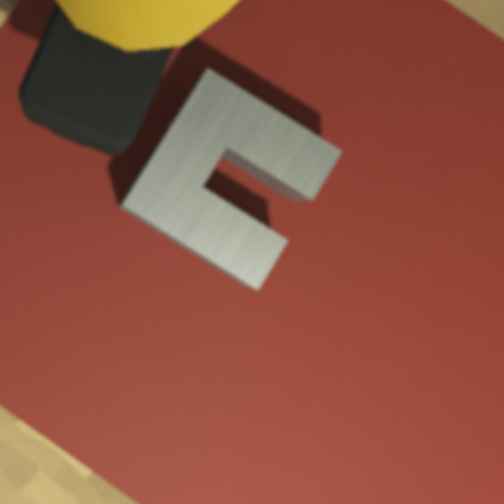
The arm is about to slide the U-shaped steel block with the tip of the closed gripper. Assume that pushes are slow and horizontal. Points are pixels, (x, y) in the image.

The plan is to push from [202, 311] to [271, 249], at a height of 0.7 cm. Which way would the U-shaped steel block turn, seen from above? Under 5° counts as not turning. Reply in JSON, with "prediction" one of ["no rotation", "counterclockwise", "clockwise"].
{"prediction": "counterclockwise"}
